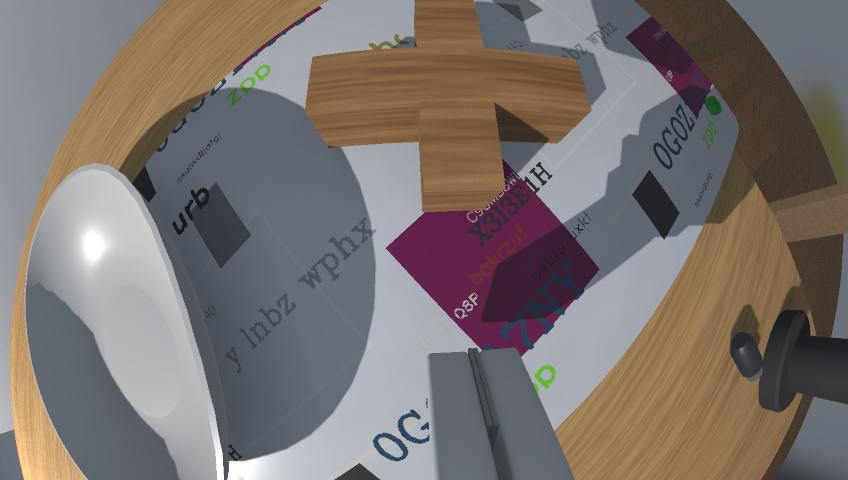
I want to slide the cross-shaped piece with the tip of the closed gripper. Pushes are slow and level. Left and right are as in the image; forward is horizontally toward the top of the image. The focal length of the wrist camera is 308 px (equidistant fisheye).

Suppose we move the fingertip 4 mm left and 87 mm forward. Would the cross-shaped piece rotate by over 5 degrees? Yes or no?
No

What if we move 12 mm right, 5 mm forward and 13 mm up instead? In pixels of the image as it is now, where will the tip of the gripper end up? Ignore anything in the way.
(516, 363)
